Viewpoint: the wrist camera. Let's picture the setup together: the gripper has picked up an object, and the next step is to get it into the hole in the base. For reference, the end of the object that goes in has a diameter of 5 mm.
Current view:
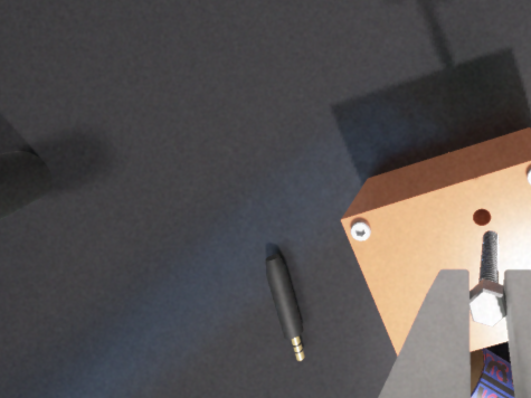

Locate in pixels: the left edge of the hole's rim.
(472, 218)
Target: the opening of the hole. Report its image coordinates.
(481, 217)
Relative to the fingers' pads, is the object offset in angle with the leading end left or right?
right
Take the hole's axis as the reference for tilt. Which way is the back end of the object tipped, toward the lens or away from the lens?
Toward the lens
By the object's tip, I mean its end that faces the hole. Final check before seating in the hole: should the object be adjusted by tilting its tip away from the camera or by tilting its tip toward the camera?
It should be adjusted by tilting its tip 5° toward the camera.
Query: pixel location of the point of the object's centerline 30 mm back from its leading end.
(488, 289)
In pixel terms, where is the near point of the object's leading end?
(490, 229)
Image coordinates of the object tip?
(490, 237)
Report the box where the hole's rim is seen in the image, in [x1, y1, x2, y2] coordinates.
[472, 208, 491, 225]
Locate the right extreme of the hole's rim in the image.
(491, 216)
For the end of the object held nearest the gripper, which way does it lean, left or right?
left
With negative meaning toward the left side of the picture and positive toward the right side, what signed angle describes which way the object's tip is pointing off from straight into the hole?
+4°
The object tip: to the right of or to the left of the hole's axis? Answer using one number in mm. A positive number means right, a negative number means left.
2.2
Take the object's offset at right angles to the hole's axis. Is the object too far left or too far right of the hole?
right
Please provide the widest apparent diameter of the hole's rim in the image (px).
18 px
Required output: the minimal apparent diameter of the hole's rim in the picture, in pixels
17 px
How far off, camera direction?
1.4 mm too close to the camera.
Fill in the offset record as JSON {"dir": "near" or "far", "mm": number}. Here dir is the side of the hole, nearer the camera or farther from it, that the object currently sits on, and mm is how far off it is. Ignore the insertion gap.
{"dir": "near", "mm": 1.4}
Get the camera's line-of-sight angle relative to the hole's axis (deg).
25°
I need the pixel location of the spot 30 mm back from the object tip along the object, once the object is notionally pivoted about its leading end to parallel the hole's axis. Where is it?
(497, 299)
